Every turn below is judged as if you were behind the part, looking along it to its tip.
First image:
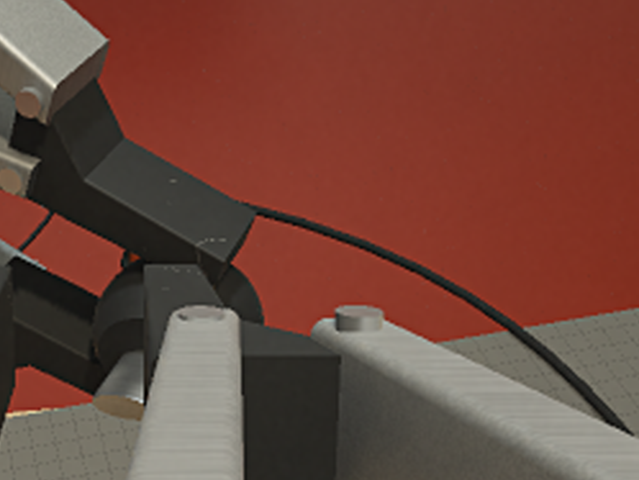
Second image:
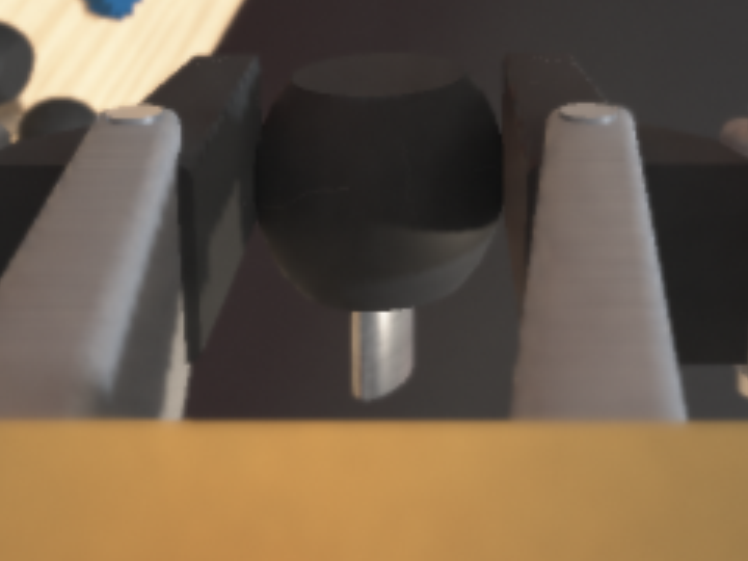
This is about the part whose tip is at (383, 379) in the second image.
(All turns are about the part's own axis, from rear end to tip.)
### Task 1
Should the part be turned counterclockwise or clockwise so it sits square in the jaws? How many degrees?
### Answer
counterclockwise, 24°
